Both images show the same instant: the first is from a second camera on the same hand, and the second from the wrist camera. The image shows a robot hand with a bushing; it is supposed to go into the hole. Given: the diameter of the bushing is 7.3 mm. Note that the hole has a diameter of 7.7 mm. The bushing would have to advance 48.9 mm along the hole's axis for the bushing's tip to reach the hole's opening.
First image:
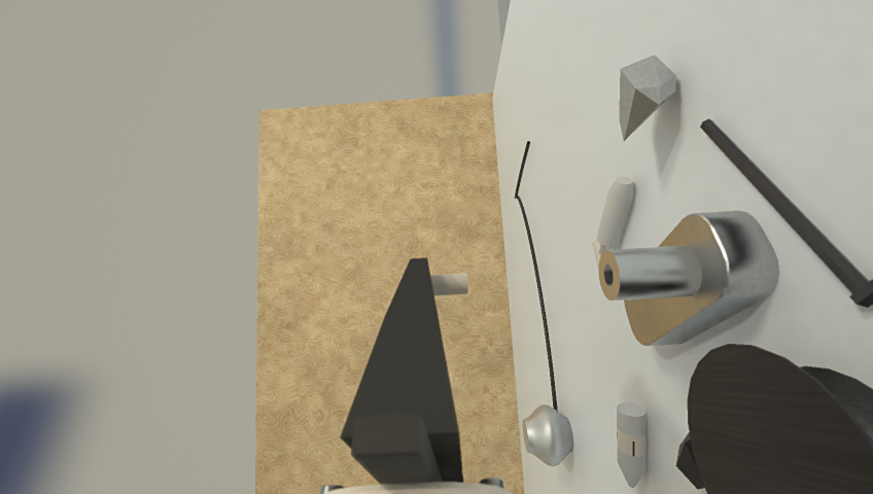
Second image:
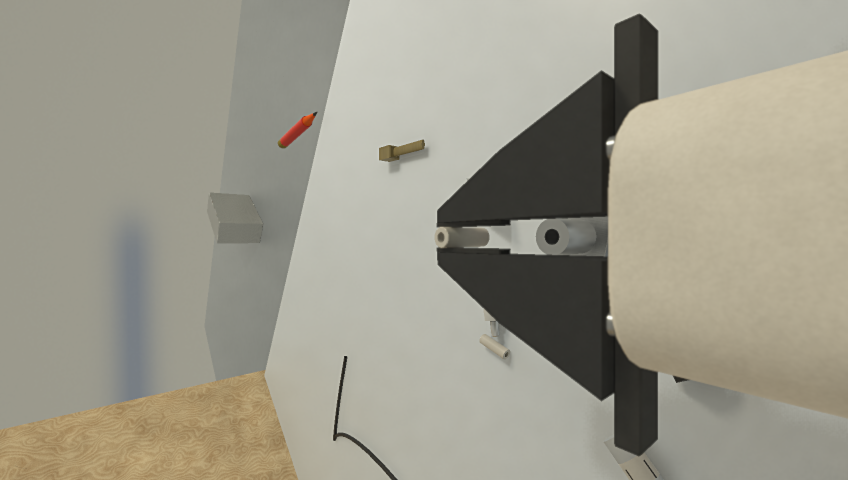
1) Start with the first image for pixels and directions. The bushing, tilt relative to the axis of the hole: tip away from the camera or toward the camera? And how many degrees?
0°

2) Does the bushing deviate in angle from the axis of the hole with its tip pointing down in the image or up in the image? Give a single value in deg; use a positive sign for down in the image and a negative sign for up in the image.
0

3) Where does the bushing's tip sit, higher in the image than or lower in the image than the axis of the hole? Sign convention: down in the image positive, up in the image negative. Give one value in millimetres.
0

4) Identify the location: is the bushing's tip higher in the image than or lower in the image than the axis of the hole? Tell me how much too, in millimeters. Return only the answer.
0 mm

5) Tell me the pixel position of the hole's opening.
[608, 275]

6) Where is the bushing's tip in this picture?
[467, 283]

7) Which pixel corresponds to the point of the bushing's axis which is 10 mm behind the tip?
[438, 285]

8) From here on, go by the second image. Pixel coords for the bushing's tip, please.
[482, 237]

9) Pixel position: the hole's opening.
[551, 236]

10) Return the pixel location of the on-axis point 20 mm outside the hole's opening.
[526, 236]

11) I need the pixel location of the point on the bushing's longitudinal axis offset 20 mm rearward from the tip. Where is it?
[444, 237]

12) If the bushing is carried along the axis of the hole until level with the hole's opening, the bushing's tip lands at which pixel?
[551, 236]

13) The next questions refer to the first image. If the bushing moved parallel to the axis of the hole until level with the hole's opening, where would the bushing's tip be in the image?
[608, 275]
